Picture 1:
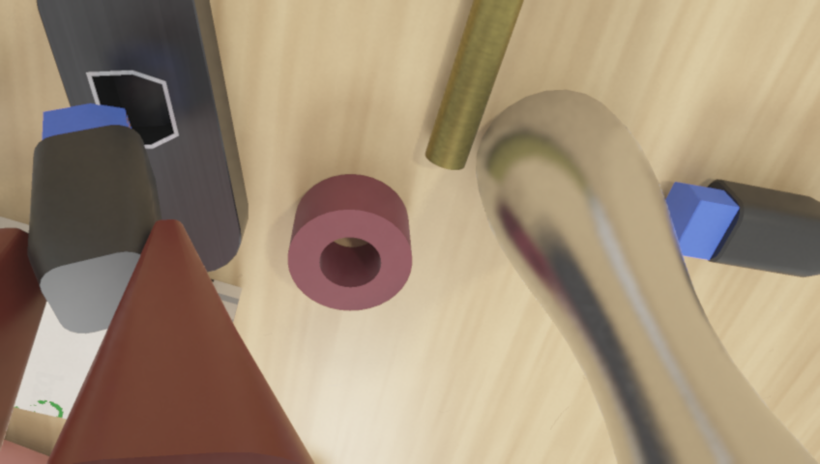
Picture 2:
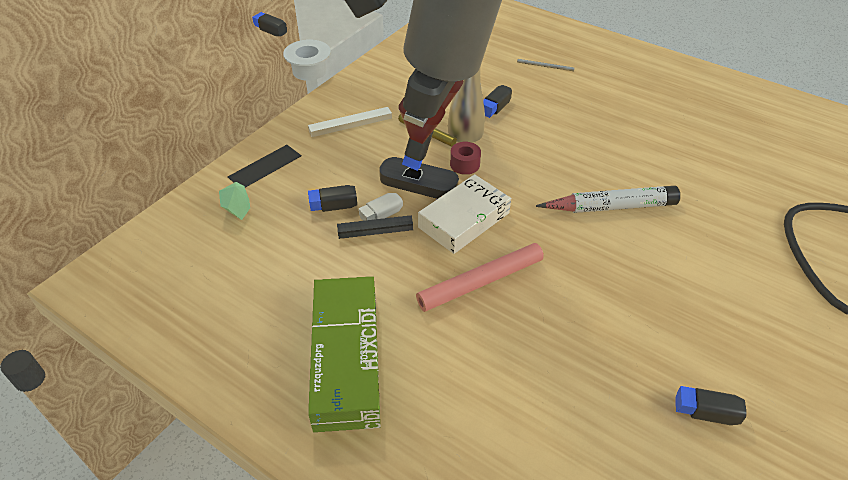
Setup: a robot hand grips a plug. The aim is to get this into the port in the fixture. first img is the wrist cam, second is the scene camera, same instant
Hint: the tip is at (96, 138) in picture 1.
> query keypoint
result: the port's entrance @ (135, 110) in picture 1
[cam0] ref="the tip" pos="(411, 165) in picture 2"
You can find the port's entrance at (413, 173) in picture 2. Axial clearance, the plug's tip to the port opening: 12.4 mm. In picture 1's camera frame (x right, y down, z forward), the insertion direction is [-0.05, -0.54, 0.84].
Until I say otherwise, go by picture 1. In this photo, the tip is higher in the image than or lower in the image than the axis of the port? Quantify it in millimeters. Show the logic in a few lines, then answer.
Tip at (96, 138), port at (135, 110)
Gap along the axis ≈ 12.4 mm
Pushed straight in, it lands at (117, 112)
Its miss has a component of 1.6 px down in the image
Scale that way ≈ 4.79 px/mm
Offset = 1.6 / 4.79 = 0.3 mm
Answer: 0.3 mm lower
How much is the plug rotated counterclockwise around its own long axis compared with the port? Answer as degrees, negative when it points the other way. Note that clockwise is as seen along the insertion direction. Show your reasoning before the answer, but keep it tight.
Across its tip, its midline runs from (58, 145) to (132, 131)
Matched to the port, that would run from (58, 145) to (132, 131)
So it's rolled about 0°
Answer: 0
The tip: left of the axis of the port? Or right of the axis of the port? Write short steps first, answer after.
Tip at (96, 138), port at (135, 110)
Gap along the axis ≈ 12.4 mm
Pushed straight in, it lands at (117, 112)
Its miss has a component of 18.2 px left
Scale that way ≈ 5.03 px/mm
Offset = 18.2 / 5.03 = 3.6 mm
Answer: left
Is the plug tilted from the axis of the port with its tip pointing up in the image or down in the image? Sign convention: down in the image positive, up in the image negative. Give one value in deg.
-10
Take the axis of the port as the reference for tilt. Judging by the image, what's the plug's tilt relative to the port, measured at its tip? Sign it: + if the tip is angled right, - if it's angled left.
-18°
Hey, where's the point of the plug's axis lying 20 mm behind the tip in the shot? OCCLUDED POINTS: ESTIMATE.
(100, 204)
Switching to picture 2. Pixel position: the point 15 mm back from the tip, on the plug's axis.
(416, 150)
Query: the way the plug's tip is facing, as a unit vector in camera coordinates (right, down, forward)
[-0.28, 0.80, 0.53]
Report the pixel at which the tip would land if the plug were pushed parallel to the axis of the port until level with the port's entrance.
(412, 175)
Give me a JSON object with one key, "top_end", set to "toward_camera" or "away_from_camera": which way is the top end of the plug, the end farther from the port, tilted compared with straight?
{"top_end": "away_from_camera"}
